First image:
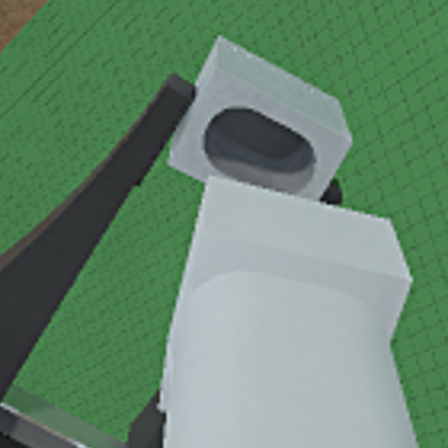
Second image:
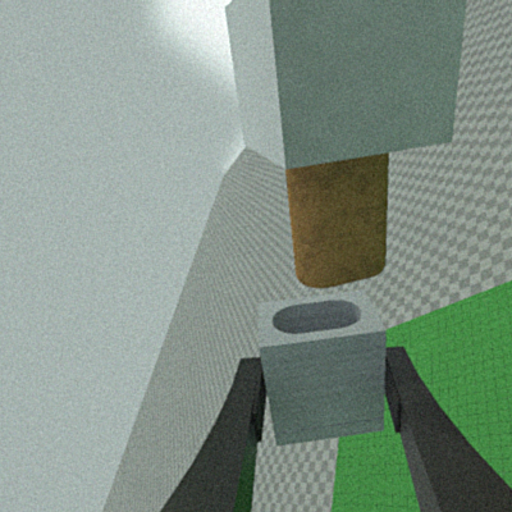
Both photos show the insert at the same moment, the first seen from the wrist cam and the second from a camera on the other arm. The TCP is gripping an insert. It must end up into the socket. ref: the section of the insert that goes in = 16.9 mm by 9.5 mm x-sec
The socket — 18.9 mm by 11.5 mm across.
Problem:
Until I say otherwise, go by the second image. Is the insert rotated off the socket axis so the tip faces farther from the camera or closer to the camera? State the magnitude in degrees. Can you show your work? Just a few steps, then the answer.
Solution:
If it were straight, the insert would be seen about 64° from end-on
It's seen about 64° from end-on
Its tail end leans 64 - 64 = 0°
Answer: 0°

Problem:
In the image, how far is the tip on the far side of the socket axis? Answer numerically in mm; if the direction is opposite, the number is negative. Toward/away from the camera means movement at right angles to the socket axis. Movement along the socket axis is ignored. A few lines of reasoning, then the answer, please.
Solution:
The second image: tip at [341, 272], socket at [316, 315]
The first image: tip at [271, 219], socket at [260, 153]
Let g be the gap along the axis, d the offset away from the second image's camera, and s the offset to the right in the second image
s ≈ 5.3 mm
In the second image it looks 7.6 mm out along the axis: 0.85 g + 0.53 d - 0.02 s = 7.6
In the first image it looks 10.0 mm out along the axis: 0.29 g - 0.74 d + 0.61 s = 10.0
Solving: g = 11.9 mm, d = -4.5 mm
Answer: -4.5

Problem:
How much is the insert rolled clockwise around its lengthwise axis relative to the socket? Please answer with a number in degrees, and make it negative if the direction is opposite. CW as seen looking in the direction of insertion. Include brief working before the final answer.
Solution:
Across its tip, its midline runs from [300, 281] to [379, 263]
Matched to the socket, that would run from [298, 277] to [383, 266]
So it's rolled about 13° counterclockwise
Answer: -13

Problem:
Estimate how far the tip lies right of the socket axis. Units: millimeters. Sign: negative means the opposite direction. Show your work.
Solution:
Tip at [341, 272], socket at [316, 315]
Gap along the axis ≈ 11.9 mm
Pushed straight in, it lands at [343, 326]
Its miss has a component of 25.9 px right
Scale that way ≈ 4.93 px/mm
Offset = 25.9 / 4.93 = 5.3 mm
Answer: 5.3

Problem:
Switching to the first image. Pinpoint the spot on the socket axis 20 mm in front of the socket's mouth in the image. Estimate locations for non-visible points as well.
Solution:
[262, 194]

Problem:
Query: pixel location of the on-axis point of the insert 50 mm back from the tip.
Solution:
[284, 385]

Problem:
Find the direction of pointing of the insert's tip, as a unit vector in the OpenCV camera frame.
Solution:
[-0.03, -0.47, 0.88]

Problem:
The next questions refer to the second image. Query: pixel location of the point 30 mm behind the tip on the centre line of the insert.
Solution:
[334, 85]

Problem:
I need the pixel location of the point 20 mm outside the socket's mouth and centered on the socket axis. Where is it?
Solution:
[309, 223]

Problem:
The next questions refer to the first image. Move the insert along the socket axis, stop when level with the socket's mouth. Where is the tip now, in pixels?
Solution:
[269, 194]
